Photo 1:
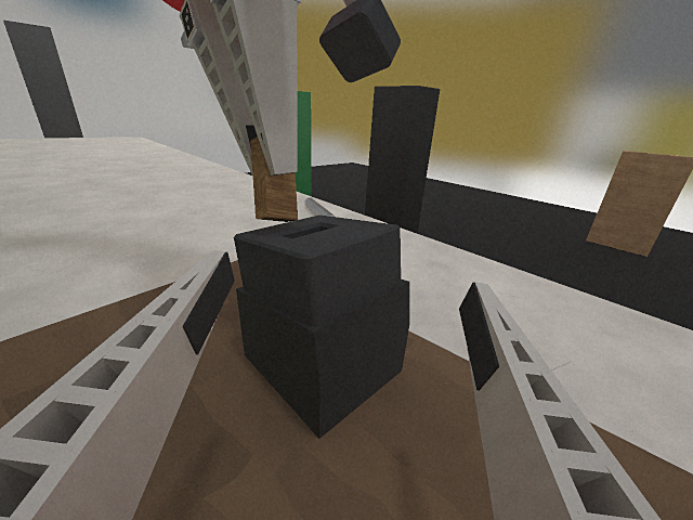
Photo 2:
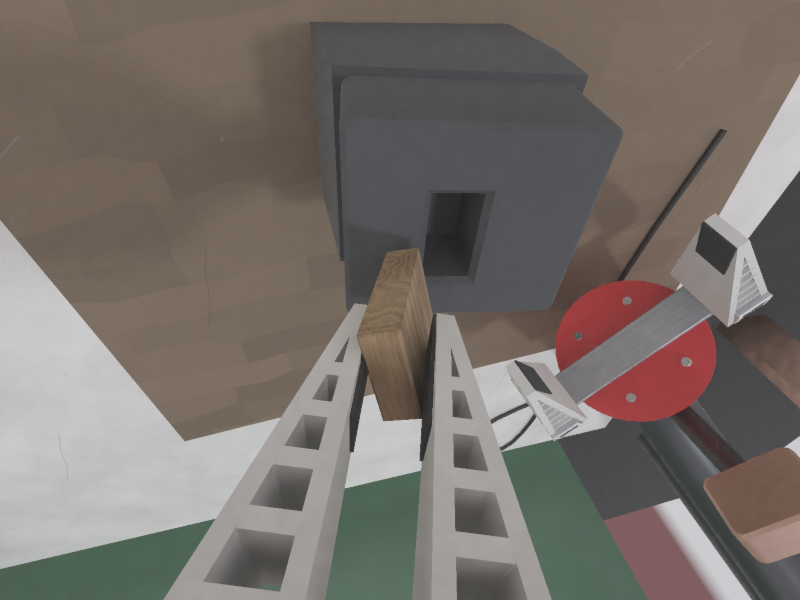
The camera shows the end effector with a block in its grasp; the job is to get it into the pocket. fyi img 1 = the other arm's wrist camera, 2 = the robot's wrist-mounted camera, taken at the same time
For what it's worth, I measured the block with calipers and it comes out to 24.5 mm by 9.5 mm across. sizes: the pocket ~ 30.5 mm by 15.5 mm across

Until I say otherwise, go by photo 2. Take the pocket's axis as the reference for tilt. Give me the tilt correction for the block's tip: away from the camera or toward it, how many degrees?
Toward the camera, 16.1°
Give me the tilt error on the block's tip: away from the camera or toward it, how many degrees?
Away from the camera, 16.1°
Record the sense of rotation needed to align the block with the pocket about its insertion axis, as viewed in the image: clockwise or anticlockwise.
clockwise
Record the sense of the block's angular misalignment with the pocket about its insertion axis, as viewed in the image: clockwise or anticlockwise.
anticlockwise
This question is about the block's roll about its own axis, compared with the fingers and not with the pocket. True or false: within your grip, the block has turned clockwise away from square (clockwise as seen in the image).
False
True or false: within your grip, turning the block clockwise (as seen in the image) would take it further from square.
False
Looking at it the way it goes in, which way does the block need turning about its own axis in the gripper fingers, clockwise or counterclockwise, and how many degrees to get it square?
17.9° clockwise
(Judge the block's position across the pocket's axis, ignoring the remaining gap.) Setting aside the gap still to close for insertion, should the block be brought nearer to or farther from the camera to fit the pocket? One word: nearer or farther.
nearer
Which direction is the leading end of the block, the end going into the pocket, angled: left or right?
right
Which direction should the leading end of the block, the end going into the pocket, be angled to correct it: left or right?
left
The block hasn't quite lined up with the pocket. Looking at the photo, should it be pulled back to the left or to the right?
It should be pulled back to the right.
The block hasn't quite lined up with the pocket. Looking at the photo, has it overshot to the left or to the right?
It has overshot to the left.
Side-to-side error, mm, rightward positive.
-14.9 mm
